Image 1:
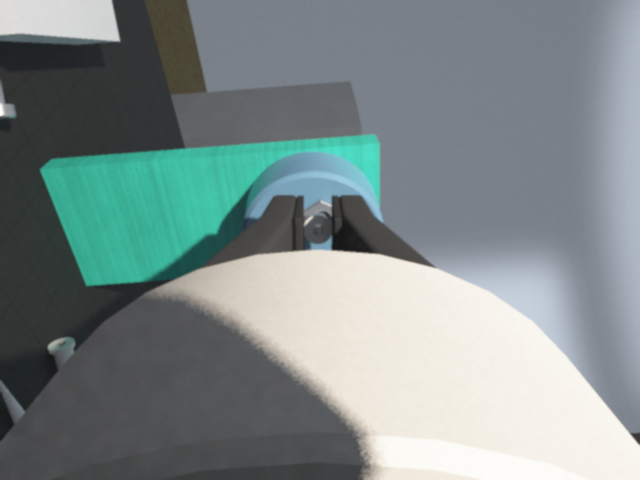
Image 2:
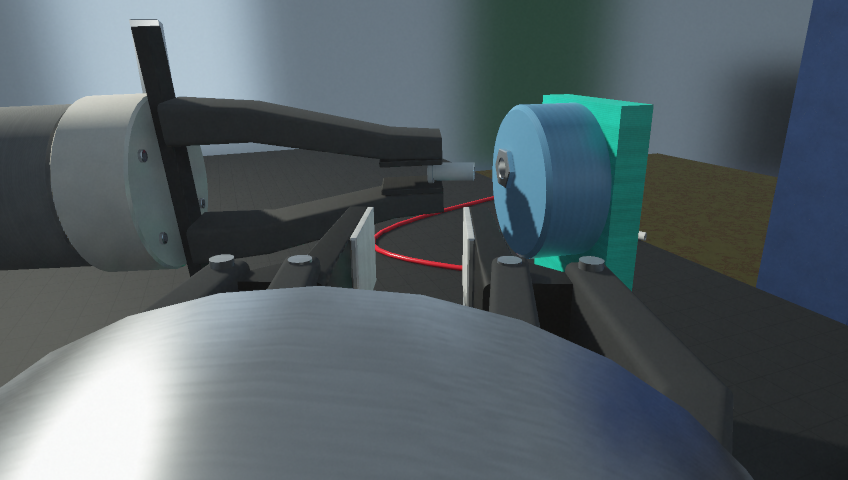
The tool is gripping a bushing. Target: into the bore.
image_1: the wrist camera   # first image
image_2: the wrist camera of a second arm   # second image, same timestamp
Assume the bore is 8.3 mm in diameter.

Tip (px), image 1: (317, 221)
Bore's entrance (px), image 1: (322, 219)
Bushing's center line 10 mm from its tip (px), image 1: (317, 225)
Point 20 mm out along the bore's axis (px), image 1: (324, 245)
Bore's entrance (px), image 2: (501, 168)
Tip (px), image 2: (474, 171)
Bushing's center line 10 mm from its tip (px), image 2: (450, 171)
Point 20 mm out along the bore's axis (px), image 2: (455, 171)
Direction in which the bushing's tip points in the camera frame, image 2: [0.99, 0.03, -0.16]
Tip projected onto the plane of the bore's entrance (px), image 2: (497, 170)
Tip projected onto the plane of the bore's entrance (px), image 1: (316, 209)

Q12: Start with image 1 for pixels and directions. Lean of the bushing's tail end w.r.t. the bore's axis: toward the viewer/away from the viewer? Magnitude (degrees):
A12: 21° toward

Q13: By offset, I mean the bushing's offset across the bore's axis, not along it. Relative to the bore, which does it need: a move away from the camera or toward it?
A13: away

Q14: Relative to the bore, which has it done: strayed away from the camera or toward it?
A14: toward

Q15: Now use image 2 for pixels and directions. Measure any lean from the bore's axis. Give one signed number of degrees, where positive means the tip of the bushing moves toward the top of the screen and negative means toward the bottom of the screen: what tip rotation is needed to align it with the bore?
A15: 4

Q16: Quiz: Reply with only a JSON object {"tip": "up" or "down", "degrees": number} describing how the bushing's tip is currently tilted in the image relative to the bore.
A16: {"tip": "down", "degrees": 4}
